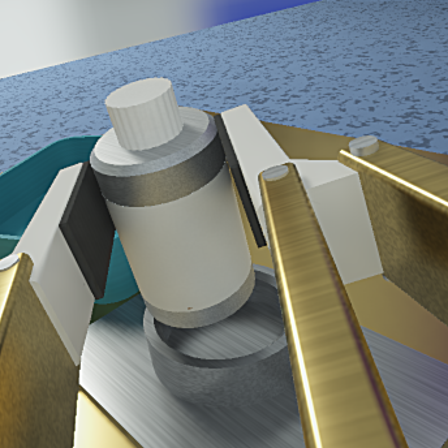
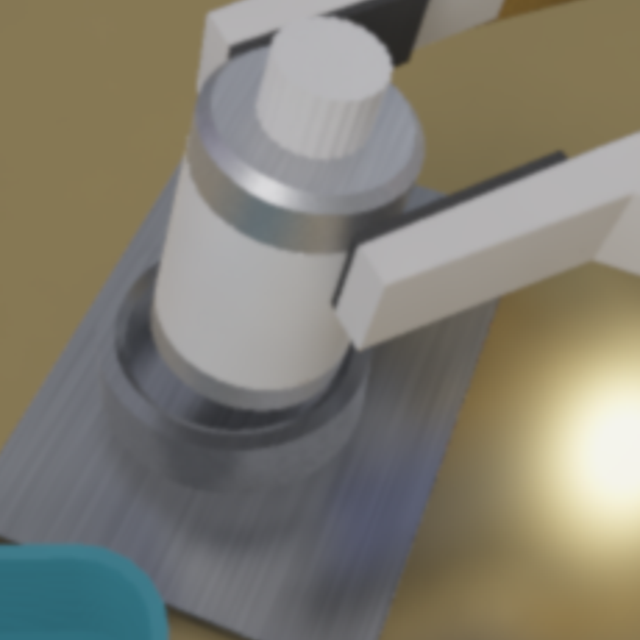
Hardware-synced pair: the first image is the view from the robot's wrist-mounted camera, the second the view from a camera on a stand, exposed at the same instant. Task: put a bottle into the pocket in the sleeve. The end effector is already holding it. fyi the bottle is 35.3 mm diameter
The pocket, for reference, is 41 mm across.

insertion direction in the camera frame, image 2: [-0.02, 0.68, 0.73]
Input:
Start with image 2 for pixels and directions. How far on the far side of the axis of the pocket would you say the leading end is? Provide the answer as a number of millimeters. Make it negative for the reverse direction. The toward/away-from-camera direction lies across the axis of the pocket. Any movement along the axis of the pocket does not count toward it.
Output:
-6
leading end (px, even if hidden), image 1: (200, 289)
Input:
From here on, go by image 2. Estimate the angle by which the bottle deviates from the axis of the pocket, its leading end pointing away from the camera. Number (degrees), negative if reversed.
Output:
1
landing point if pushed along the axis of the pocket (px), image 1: (203, 309)
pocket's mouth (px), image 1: (223, 308)
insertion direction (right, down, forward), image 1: [0.18, 0.91, 0.37]
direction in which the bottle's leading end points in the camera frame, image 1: [0.27, 0.84, 0.47]
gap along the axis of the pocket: 8 mm
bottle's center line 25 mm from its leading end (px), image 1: (180, 225)
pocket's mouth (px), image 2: (234, 332)
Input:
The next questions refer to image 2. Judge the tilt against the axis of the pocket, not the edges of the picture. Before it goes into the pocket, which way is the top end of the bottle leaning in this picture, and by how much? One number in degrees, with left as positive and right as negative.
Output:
-8°
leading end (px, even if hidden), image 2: (246, 332)
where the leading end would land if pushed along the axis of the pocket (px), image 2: (245, 357)
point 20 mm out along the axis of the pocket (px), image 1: (213, 254)
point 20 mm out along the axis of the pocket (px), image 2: (237, 263)
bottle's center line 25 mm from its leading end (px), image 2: (273, 244)
